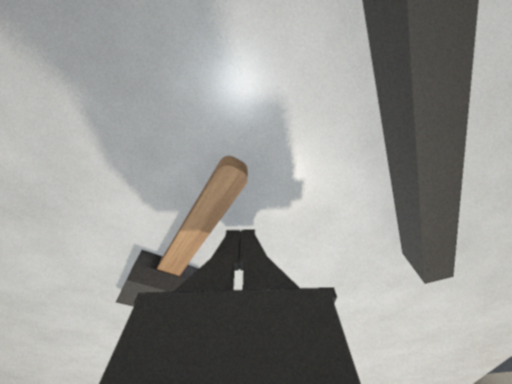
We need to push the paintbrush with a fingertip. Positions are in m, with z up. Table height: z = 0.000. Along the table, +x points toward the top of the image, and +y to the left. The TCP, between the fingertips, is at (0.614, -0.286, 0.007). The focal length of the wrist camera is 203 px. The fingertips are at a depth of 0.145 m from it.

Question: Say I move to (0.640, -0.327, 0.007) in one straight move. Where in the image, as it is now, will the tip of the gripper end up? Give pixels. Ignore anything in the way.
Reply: (301, 203)

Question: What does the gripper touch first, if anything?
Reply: Nothing

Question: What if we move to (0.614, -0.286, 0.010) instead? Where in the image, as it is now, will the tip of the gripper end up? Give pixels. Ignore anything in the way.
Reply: (240, 235)

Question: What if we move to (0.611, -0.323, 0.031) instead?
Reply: (297, 263)
